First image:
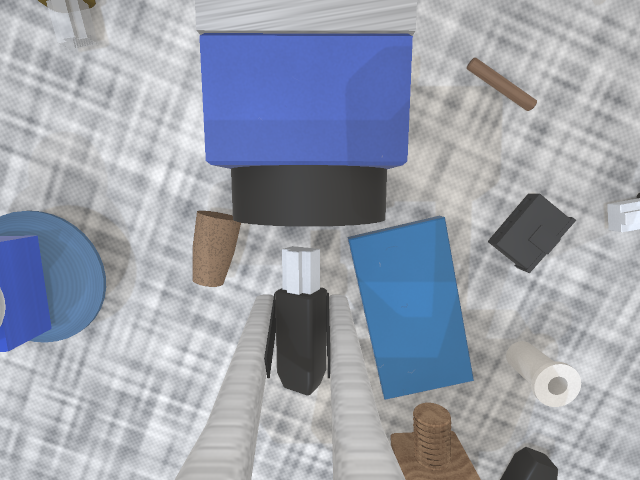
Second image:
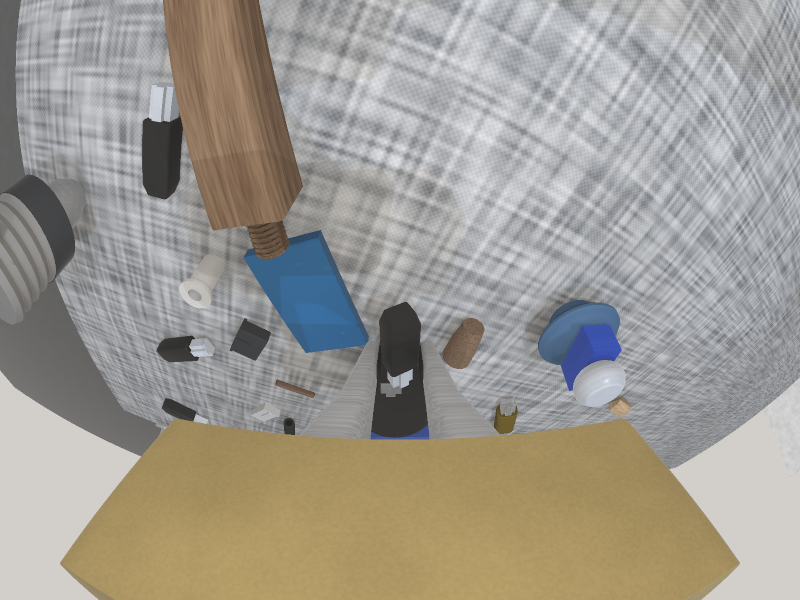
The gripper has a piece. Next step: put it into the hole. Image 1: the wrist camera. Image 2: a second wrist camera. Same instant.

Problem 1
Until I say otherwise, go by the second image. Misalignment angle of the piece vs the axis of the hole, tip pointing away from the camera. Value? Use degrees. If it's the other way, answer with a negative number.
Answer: 0
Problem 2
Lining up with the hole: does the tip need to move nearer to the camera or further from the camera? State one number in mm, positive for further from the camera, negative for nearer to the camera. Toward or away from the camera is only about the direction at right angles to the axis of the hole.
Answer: 1
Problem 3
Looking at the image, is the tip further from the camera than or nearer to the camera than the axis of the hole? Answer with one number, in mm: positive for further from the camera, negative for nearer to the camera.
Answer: -1
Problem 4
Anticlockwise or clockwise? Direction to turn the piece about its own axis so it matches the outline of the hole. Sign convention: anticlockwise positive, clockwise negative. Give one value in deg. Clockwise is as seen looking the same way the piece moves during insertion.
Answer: -29
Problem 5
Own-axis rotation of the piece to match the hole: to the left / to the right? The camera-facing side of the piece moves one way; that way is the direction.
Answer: Left
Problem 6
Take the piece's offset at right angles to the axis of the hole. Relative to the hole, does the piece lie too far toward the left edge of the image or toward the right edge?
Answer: It lies too far toward the right edge.
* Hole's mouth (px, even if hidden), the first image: (315, 218)
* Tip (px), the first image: (300, 248)
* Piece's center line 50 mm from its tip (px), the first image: (302, 379)
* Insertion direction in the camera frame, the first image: [0.00, -0.99, -0.16]
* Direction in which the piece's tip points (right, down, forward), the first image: [0.00, -0.99, -0.16]
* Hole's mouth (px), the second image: (390, 388)
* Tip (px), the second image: (399, 379)
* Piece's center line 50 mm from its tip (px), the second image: (399, 316)
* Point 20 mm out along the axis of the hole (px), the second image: (390, 368)
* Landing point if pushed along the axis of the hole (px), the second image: (399, 389)
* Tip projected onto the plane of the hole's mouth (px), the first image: (300, 218)
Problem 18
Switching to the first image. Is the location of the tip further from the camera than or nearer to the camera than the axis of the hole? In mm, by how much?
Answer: 0 mm
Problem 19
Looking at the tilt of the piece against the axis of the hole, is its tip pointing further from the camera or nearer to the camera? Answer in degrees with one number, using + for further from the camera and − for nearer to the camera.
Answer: 0
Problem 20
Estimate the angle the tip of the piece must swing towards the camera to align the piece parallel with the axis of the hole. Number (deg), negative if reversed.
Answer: 0
